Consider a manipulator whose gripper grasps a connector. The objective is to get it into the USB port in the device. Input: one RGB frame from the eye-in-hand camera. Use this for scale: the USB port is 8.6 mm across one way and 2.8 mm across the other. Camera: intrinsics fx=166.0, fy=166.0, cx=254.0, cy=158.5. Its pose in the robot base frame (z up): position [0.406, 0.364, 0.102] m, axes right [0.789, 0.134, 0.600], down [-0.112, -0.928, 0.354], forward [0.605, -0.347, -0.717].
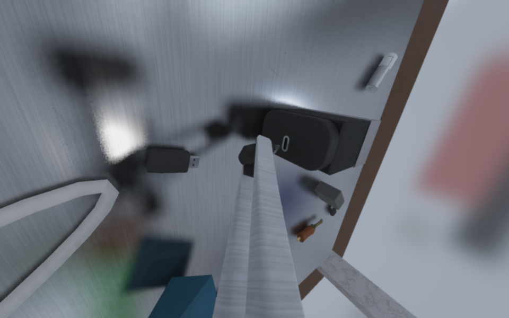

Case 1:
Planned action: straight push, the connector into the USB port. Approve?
No. Twist the connector 31° counterclockwise, as seen from its tail end. Shift the connector 2.8 mm up in the image and 4.7 mm towards the camera. Then push it straight in.

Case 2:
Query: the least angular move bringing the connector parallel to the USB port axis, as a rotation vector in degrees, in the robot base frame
[0, -2, -1]

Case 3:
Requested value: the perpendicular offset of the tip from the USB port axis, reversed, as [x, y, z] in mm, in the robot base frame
[-0.1, 4.4, 3.2]

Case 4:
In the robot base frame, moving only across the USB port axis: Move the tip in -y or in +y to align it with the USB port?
+y

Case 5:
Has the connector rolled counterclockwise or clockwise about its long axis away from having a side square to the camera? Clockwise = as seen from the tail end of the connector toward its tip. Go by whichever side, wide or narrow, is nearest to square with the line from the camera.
Counterclockwise

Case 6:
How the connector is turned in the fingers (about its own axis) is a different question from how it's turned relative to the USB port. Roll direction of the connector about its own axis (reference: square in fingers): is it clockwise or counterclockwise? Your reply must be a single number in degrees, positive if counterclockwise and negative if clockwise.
6

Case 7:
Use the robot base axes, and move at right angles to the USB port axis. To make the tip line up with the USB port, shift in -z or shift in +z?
+z

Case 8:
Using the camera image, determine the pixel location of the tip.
x=276, y=149

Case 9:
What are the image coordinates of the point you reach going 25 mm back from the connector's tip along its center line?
x=247, y=154

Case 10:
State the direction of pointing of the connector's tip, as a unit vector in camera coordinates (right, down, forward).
[0.77, -0.17, 0.61]

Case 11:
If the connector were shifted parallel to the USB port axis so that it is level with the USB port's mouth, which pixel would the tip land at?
x=281, y=148

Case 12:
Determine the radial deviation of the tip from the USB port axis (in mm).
5.4 mm
